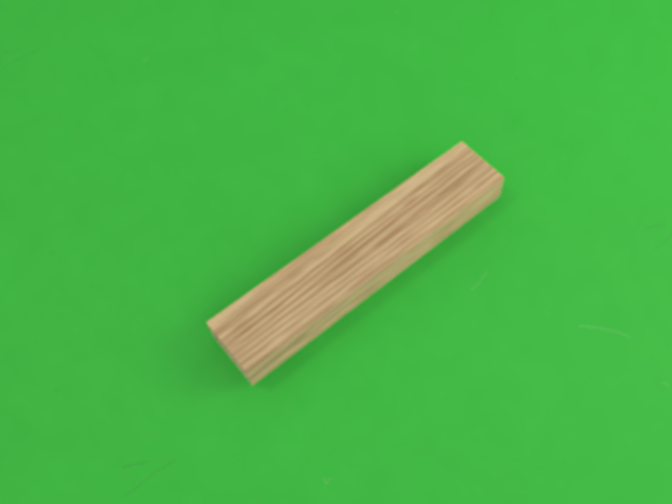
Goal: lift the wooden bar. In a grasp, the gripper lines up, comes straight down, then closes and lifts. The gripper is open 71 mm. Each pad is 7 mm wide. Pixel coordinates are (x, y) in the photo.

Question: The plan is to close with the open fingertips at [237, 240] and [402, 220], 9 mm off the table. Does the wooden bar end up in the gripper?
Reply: No
